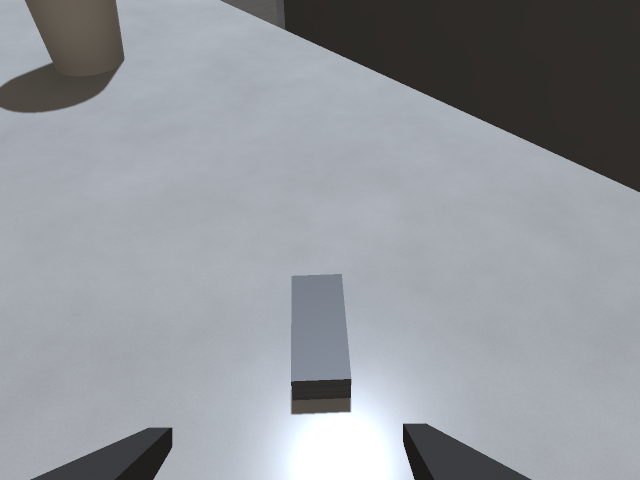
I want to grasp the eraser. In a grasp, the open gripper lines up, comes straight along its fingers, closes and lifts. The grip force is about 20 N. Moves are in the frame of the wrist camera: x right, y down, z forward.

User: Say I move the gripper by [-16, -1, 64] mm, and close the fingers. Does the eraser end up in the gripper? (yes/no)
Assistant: no

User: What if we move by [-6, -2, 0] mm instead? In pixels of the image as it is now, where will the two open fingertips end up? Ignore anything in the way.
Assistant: [148, 429] and [378, 426]
